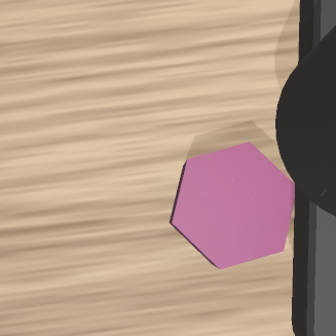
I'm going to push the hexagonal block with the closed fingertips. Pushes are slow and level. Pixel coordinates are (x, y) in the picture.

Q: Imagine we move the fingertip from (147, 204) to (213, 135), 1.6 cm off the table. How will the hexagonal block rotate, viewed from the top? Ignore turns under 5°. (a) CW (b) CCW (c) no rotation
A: a
